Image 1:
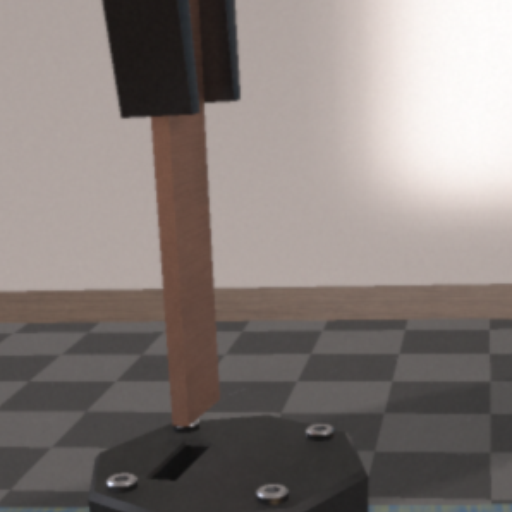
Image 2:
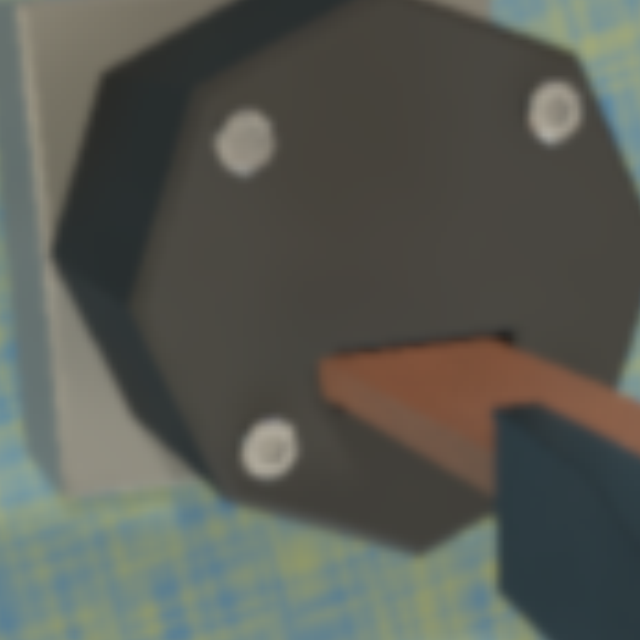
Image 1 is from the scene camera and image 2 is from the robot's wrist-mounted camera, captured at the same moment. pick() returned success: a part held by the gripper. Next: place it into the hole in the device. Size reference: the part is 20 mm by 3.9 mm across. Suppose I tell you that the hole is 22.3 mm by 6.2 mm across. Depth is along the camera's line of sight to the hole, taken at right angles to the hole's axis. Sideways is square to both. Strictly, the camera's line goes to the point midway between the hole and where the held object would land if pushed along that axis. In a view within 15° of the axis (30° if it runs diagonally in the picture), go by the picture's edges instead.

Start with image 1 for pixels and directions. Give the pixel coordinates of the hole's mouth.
(180, 460)
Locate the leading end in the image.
(197, 412)
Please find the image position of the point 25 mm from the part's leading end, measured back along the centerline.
(190, 305)
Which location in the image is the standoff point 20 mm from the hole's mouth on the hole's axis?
(172, 376)
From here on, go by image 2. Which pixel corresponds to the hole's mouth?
(428, 368)
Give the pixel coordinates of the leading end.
(406, 366)
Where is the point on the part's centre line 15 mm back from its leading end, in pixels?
(451, 388)
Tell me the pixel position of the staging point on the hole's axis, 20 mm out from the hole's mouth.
(492, 401)
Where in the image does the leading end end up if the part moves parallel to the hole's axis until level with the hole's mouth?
(378, 351)
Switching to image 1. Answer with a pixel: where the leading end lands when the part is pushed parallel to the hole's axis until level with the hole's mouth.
(200, 451)
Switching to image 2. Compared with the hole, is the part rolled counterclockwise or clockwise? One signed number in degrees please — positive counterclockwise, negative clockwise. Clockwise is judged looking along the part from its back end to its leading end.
0.0
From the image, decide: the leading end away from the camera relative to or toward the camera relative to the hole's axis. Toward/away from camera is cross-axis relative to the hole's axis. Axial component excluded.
Toward
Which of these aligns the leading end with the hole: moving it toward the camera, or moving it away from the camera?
Away
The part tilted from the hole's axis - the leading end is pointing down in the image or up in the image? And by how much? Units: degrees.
0.4° down
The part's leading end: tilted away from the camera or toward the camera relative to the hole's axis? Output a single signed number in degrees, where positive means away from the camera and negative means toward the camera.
1.4
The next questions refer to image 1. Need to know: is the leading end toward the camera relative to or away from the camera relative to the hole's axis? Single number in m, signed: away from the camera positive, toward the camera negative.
0.005
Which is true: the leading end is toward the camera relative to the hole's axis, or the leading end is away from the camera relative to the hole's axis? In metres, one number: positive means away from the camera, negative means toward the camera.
0.005
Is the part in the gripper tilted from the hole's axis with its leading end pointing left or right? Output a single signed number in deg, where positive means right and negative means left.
-1.4
